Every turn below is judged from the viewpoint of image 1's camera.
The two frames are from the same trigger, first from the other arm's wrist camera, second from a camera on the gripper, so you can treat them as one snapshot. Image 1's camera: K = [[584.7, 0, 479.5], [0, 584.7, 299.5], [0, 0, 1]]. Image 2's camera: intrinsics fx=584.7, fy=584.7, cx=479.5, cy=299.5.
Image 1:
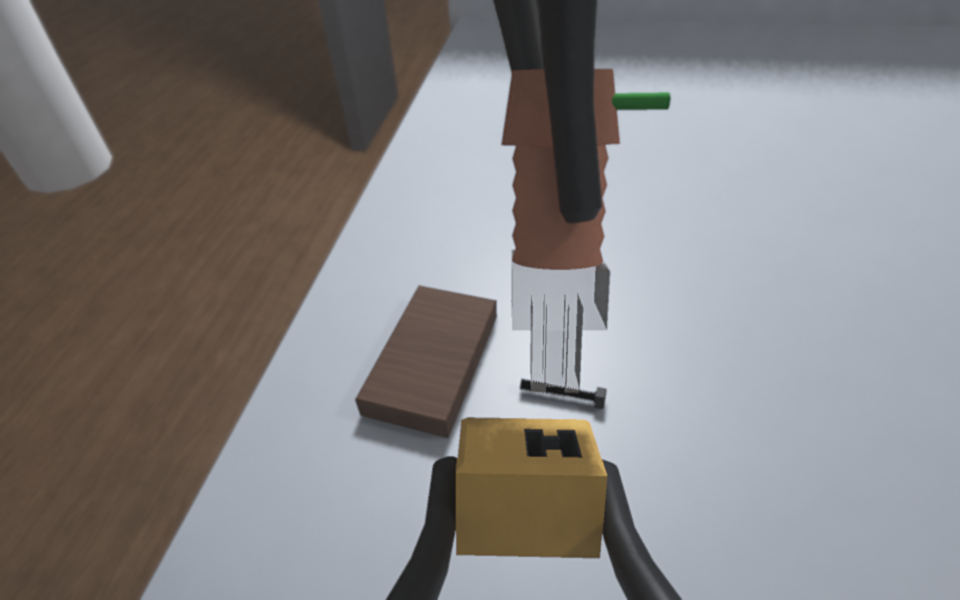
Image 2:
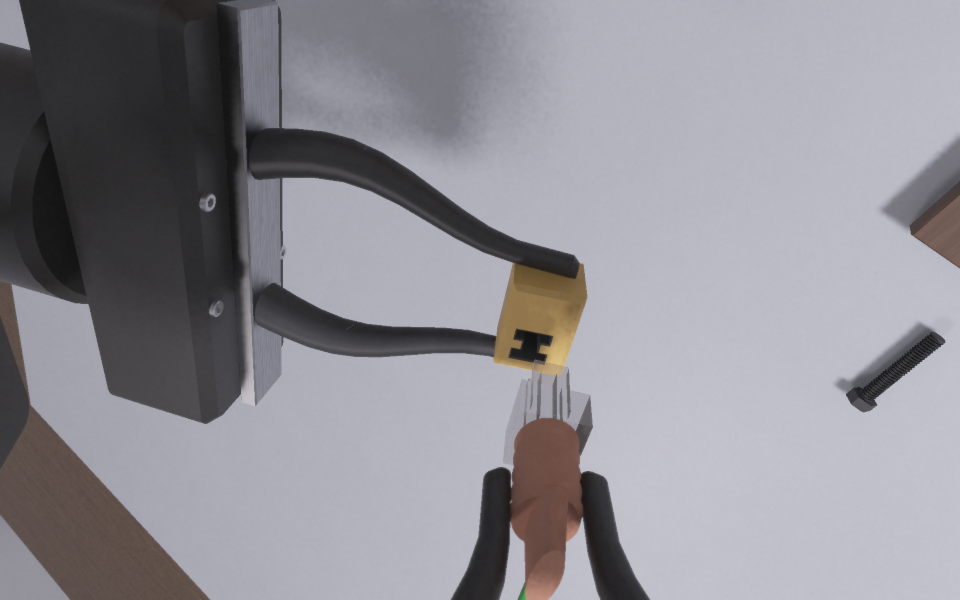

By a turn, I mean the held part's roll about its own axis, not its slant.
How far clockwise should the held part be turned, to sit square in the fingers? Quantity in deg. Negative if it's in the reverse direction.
-12
